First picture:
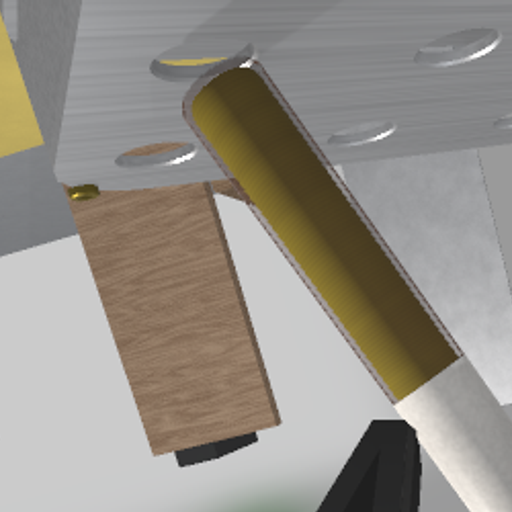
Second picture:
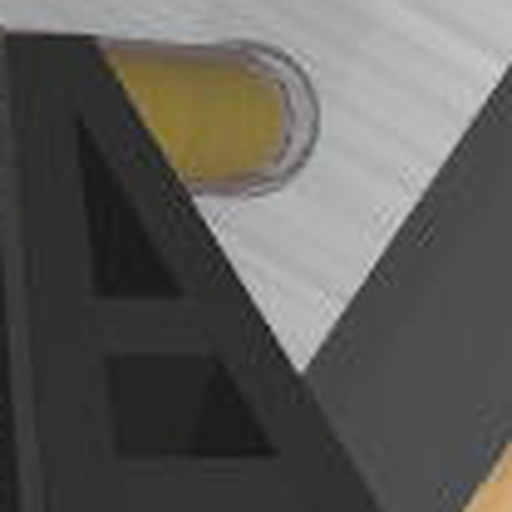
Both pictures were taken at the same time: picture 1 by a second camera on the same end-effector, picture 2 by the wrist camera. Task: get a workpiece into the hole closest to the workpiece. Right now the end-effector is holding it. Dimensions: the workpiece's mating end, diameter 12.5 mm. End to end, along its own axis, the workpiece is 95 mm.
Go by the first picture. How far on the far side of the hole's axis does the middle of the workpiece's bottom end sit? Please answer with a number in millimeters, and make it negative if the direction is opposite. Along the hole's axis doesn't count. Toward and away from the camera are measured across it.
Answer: 0
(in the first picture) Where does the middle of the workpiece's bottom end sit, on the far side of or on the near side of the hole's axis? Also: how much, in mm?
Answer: 0 mm
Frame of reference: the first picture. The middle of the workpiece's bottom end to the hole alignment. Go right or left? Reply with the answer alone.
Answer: Left
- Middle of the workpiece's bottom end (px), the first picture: (218, 86)
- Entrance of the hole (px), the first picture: (205, 61)
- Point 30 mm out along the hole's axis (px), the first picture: (272, 289)
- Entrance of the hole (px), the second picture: (237, 119)
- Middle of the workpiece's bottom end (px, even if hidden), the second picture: (227, 121)
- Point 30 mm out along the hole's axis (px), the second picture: (225, 124)
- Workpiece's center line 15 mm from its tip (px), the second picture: (151, 119)
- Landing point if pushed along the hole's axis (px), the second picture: (228, 120)
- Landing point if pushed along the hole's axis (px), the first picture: (210, 59)
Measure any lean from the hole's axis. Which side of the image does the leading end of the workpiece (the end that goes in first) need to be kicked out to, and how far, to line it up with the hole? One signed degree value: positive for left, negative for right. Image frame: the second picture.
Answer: 21°
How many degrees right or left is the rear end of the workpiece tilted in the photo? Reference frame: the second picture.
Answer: 21° left.
